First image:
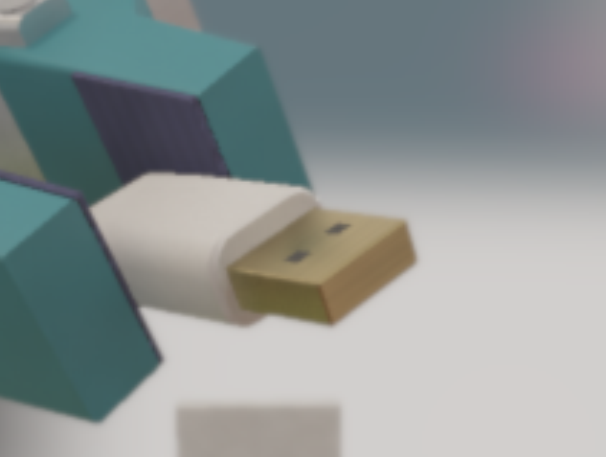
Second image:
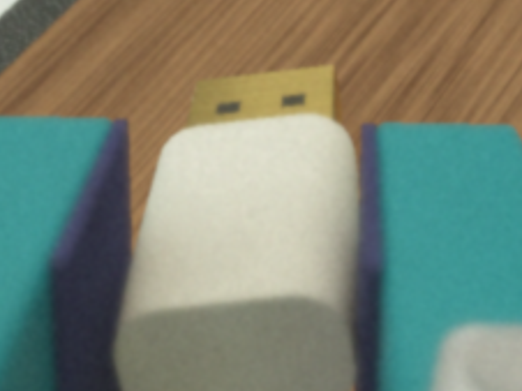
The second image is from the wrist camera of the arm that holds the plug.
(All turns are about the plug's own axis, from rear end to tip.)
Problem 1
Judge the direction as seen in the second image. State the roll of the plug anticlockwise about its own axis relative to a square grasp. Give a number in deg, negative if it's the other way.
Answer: 9
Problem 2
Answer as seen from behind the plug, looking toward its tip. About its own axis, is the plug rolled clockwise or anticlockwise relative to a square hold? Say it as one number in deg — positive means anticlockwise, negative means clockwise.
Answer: 9
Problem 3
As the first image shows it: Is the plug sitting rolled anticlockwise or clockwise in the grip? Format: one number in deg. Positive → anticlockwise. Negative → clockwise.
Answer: -9
